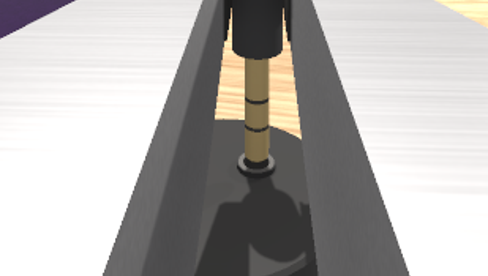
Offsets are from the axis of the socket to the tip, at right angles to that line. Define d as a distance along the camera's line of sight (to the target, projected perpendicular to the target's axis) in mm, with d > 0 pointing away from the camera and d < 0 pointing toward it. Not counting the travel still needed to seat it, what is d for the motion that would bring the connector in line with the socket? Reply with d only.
2
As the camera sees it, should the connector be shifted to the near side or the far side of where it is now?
the far side
